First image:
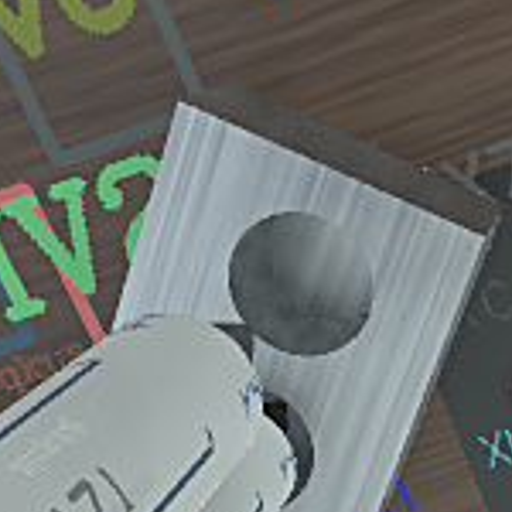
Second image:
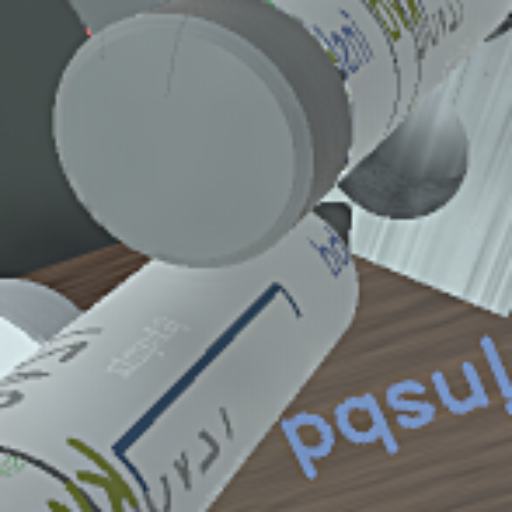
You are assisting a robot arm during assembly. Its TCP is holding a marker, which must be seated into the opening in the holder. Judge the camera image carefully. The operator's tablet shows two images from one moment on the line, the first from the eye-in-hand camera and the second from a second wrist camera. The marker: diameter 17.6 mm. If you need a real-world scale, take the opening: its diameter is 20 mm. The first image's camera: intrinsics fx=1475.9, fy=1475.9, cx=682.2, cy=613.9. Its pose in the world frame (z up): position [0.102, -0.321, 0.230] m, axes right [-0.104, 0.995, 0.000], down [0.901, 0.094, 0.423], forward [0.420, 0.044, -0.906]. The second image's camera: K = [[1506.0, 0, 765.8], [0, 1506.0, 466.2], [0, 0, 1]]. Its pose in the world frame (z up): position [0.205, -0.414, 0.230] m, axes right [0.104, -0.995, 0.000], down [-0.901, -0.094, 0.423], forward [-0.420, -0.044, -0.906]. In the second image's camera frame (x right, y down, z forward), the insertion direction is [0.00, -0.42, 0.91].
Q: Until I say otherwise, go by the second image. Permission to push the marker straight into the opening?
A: Yes. It's lined up and straight, so slide it straight in.
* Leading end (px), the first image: x=246, y=329
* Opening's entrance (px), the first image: x=300, y=285
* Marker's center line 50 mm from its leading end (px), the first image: x=103, y=467
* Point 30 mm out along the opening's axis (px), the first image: x=242, y=340
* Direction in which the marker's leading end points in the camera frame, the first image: [-0.01, -0.42, 0.91]
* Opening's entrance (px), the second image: x=395, y=148
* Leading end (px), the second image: x=344, y=208
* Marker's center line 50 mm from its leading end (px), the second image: x=196, y=357
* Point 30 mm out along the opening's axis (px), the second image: x=338, y=206
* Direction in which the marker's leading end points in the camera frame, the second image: [0.01, -0.42, 0.91]
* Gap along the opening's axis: 27.9 mm
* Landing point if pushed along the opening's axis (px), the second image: x=395, y=154
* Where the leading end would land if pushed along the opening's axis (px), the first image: x=300, y=279
